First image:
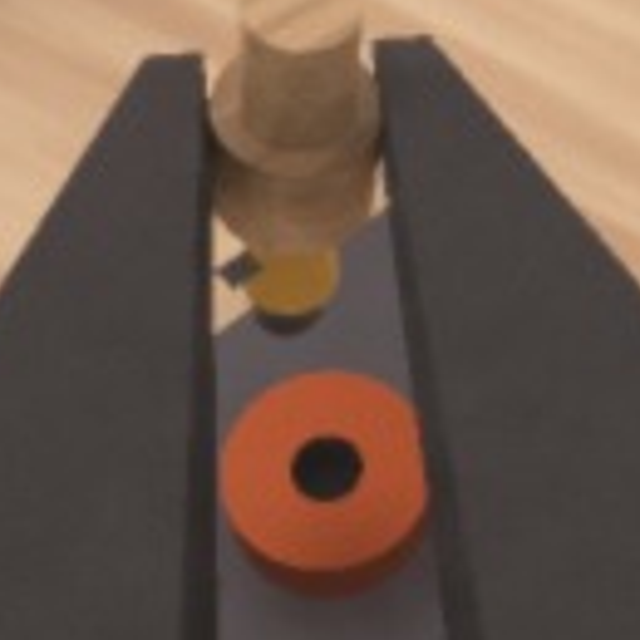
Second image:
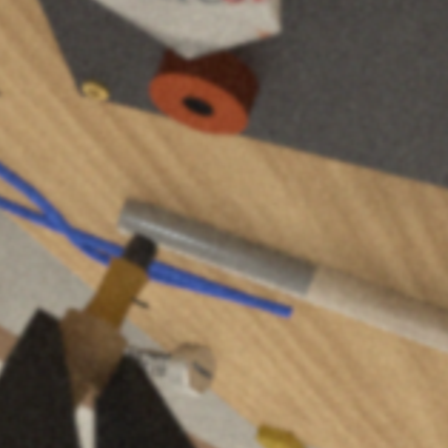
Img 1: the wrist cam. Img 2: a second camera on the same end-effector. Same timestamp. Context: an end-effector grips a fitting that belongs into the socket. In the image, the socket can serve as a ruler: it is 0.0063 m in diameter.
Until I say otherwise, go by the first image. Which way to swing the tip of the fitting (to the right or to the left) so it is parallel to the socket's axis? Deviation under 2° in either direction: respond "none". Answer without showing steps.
right

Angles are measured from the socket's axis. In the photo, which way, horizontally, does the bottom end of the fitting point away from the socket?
Left

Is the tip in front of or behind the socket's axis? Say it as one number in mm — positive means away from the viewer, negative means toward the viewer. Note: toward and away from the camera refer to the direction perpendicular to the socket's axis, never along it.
2.1

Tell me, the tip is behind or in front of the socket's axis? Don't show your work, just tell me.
behind

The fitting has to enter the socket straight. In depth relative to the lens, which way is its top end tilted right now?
Away from the lens
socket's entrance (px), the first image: [326, 468]
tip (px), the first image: [286, 311]
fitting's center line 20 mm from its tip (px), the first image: [293, 163]
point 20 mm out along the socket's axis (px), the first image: [309, 366]
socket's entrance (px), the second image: [197, 106]
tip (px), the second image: [146, 240]
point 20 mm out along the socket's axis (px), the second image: [157, 205]
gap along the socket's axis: 25.8 mm
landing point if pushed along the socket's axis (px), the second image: [199, 113]
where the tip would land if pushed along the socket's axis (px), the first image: [310, 448]
